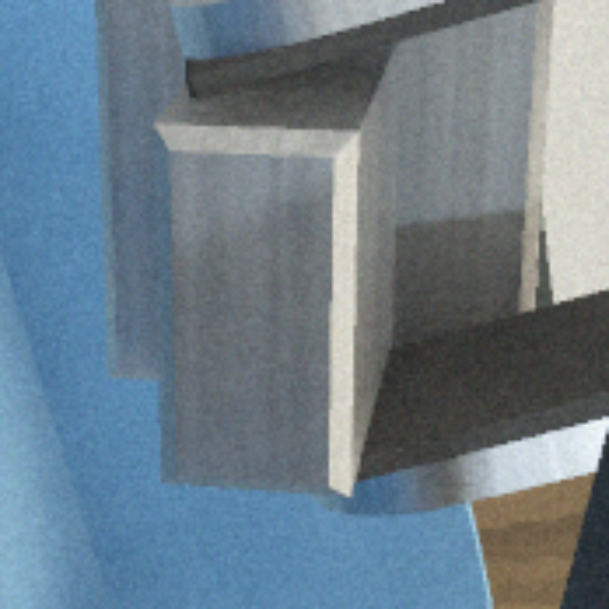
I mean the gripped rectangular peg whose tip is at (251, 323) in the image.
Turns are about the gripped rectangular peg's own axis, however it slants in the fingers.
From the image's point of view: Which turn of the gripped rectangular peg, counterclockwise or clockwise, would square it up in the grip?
counterclockwise
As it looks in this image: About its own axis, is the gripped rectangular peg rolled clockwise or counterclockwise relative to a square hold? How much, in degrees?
16° clockwise
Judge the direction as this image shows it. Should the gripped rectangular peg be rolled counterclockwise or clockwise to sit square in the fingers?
counterclockwise
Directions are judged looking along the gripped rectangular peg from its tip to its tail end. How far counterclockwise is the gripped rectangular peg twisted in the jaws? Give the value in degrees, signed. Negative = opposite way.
-16
